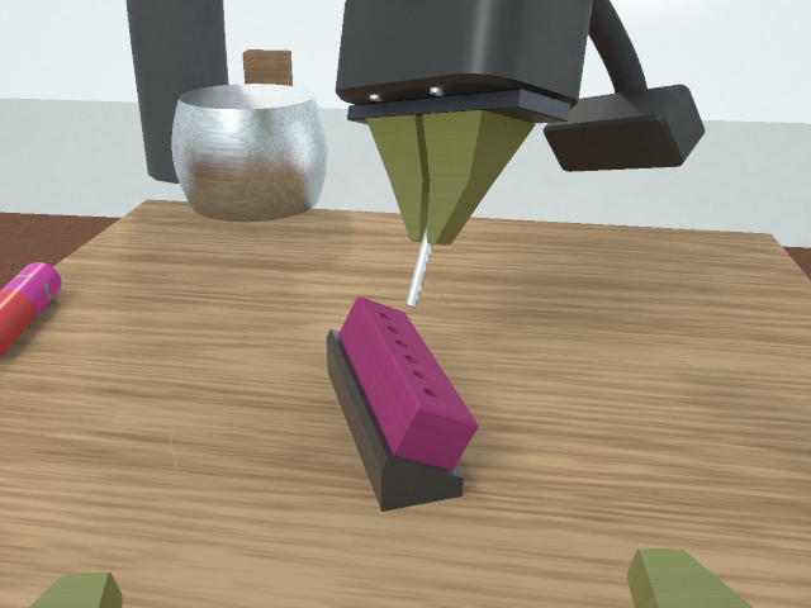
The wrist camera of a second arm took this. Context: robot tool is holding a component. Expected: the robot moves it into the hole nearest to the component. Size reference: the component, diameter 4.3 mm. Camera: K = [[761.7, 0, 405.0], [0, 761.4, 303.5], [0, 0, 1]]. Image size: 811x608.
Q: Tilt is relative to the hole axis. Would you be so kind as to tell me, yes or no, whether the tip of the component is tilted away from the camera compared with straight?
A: No

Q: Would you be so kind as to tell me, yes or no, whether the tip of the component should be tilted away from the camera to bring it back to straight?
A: Yes

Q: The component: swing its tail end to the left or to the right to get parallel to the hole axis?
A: right

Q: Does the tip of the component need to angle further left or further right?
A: Further left

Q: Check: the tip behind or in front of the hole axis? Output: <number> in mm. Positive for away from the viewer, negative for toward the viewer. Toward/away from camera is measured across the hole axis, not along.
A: 1

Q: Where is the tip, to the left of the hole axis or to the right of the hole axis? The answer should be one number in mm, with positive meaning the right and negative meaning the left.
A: 2

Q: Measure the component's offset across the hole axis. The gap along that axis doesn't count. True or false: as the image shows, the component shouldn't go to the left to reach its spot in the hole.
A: False
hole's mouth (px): [393, 329]
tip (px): [410, 306]
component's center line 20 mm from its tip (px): [425, 253]
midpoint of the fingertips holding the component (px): [429, 243]
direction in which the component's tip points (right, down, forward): [-0.25, 0.97, -0.01]
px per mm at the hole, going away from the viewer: 0.9
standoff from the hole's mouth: 11 mm
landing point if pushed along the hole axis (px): [398, 331]
